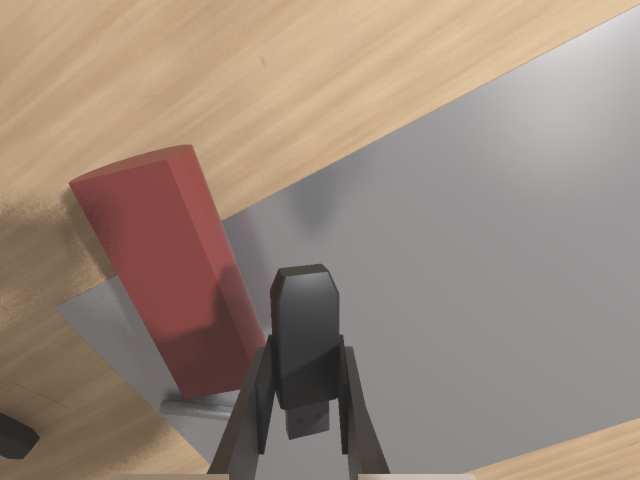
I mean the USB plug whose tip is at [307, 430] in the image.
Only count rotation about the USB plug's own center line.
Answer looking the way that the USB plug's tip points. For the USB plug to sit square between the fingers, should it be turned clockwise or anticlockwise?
Clockwise
